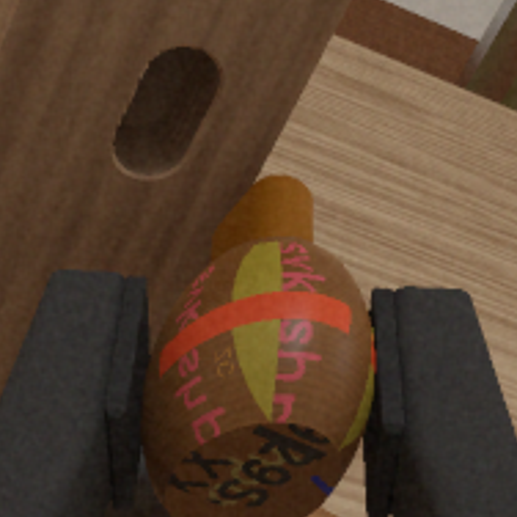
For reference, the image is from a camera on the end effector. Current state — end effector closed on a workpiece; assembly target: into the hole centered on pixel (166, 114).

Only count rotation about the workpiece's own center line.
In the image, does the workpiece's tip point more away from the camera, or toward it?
Away
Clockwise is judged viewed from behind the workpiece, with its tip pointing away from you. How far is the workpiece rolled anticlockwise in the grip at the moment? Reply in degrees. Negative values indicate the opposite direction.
-30
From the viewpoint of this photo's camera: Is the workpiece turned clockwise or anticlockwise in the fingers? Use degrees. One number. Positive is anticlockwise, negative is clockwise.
-30
